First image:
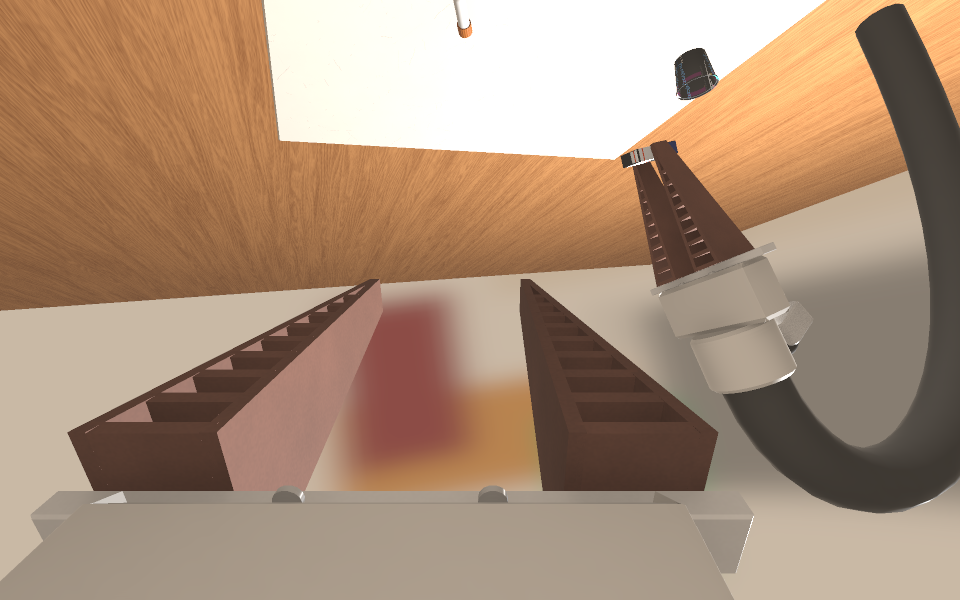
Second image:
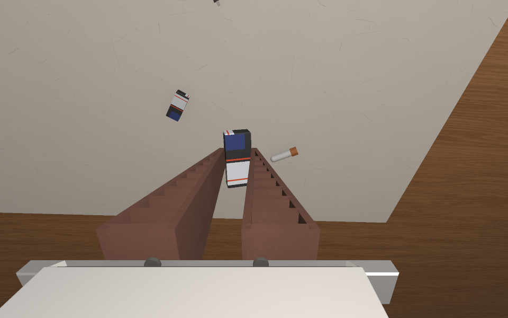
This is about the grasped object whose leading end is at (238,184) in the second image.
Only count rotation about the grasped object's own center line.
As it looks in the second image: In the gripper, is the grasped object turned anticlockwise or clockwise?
Anticlockwise
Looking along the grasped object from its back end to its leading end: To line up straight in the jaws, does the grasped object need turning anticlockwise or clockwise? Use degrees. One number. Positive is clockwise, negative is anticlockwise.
15
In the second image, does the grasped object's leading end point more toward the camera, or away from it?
Away
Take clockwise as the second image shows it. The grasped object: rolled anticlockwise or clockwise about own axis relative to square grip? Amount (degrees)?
15° anticlockwise
